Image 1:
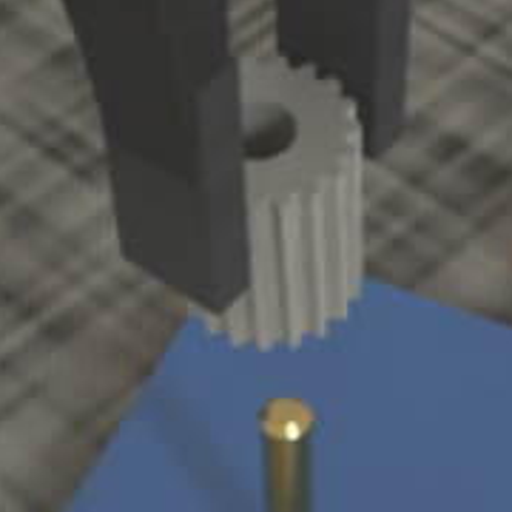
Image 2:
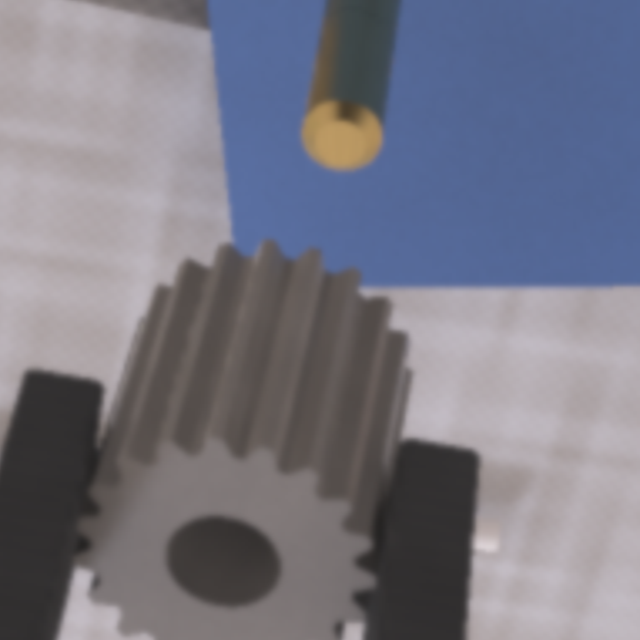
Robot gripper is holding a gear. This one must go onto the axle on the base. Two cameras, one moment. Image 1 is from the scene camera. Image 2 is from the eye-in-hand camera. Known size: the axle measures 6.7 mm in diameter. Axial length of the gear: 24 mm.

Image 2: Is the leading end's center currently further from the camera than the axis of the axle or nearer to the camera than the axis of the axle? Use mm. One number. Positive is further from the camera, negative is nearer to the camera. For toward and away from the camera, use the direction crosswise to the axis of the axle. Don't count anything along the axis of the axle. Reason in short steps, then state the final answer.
Image 2: leading end at (274, 357), axle at (340, 143)
Image 1: leading end at (271, 275), axle at (284, 411)
Let g be the gap along the axis, d the offset away from image 2's camera, and s the offset to the right in image 2
s ≈ -2.3 mm
In image 2 it looks 16.3 mm out along the axis: 0.53 g + 0.85 d + 0.01 s = 16.3
In image 1 it looks 15.5 mm out along the axis: 0.58 g - 0.51 d + 0.63 s = 15.5
Solving: g = 29.8 mm, d = 0.6 mm
Final answer: +0.6
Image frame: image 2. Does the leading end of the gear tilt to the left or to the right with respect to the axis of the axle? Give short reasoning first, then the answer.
Leading end at (274, 357)
20 mm back along its center line: (232, 526)
If it were straight, that would be at (244, 529)
The difference has a component of 12.5 px to the left
At about 14.55 px/mm, that's 12.5 / 14.55 = 0.9 mm
Its back end leans asin(0.9 / 20) = 3° that way, so its leading end points to the right
Final answer: Right
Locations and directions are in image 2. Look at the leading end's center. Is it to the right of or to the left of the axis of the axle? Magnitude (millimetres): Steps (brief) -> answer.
Leading end at (274, 357), axle at (340, 143)
Gap along the axis ≈ 29.8 mm
Pushed straight on, it lands at (312, 144)
Its miss has a component of 27.9 px to the left
Scale that way ≈ 12.11 px/mm
Offset = 27.9 / 12.11 = 2.3 mm
Final answer: 2.3 mm left
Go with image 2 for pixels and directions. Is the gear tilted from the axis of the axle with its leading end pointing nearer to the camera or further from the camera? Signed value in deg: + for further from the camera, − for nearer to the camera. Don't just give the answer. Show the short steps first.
If it were straight, the gear would be seen about 37° from end-on
It's seen about 37° from end-on
Its back end leans 37 - 37 = 0°
Final answer: 0
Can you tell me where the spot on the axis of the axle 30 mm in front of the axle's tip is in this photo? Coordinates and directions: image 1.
(279, 259)
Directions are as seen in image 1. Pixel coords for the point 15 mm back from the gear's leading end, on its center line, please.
(263, 187)
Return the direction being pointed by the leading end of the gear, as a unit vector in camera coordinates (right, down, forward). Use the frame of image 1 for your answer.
[0.06, 0.50, 0.86]
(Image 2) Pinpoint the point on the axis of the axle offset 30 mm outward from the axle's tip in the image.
(306, 358)
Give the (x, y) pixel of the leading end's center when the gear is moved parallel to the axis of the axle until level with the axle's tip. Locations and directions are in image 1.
(277, 425)
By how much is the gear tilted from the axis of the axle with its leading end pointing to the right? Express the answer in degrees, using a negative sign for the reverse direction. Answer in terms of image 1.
+2
